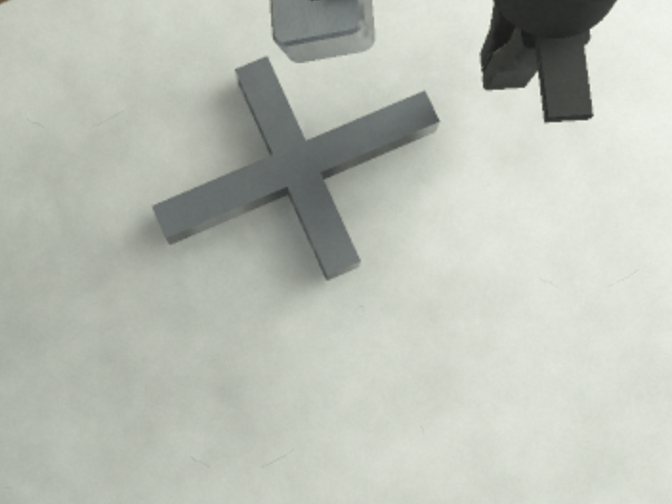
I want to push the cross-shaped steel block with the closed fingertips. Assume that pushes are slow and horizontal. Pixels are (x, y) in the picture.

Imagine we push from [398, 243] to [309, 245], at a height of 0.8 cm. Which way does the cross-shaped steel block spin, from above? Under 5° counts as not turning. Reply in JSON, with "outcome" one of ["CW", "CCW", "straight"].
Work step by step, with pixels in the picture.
In the picture, it goes mostly left.
The center of mass is at [296, 168].
The push's line passes below the center of mass.
Pushing left, below the center of mass, turns it clockwise.
Answer: {"outcome": "CW"}
